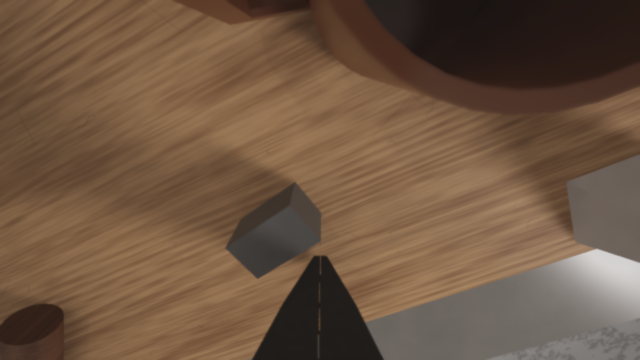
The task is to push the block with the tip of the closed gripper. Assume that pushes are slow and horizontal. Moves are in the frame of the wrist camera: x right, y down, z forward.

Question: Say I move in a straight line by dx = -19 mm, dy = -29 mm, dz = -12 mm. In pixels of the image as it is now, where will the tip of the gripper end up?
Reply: (283, 216)

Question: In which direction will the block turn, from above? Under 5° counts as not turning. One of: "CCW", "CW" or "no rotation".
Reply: CCW
